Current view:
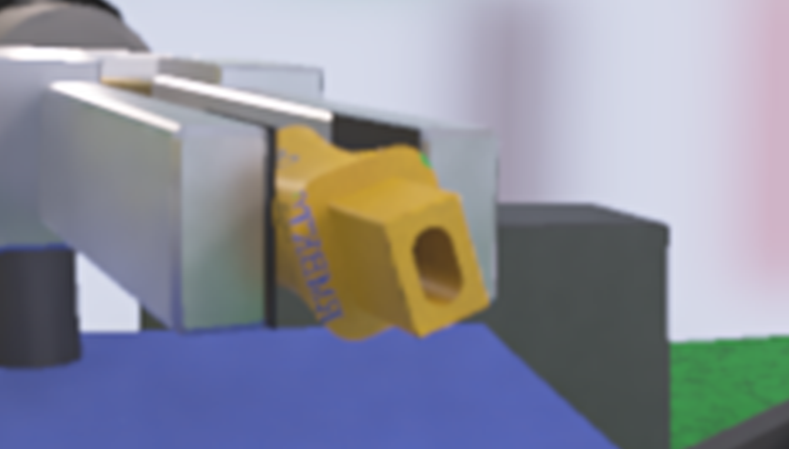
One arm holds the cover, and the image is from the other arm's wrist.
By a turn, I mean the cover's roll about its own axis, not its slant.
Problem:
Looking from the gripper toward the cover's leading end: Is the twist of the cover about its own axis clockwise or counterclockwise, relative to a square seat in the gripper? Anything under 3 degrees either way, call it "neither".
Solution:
Clockwise
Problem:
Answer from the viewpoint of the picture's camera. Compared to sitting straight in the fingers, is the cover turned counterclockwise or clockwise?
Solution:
Counterclockwise
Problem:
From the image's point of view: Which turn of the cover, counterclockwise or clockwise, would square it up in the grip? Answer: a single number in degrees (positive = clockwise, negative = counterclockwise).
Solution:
18.8
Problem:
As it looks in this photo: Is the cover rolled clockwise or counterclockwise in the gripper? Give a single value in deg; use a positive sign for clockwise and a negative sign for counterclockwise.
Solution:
-18.8
